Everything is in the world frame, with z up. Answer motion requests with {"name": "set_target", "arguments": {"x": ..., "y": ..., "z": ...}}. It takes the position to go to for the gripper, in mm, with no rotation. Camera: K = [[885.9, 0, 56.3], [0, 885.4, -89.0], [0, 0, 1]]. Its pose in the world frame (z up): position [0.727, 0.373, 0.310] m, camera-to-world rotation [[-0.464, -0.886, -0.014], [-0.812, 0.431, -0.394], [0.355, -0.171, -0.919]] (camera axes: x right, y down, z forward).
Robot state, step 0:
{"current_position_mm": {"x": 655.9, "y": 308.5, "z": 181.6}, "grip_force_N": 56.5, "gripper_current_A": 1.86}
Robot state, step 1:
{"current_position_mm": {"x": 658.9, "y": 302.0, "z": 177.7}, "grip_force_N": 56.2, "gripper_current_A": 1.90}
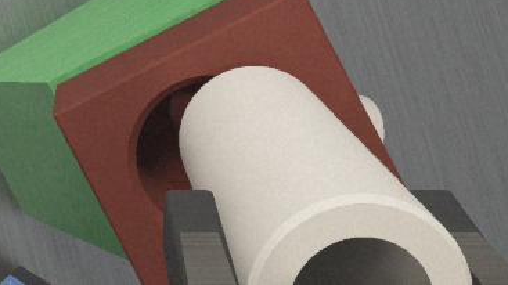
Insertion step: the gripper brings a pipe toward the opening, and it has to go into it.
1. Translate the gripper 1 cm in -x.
{"name": "set_target", "arguments": {"x": 648.9, "y": 302.0, "z": 177.7}}
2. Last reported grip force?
56.2 N
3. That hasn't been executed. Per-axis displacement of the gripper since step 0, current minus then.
{"x": 3.0, "y": -6.5, "z": -3.9}
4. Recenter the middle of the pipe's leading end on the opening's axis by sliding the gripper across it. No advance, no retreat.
{"name": "set_target", "arguments": {"x": 657.6, "y": 311.0, "z": 173.4}}
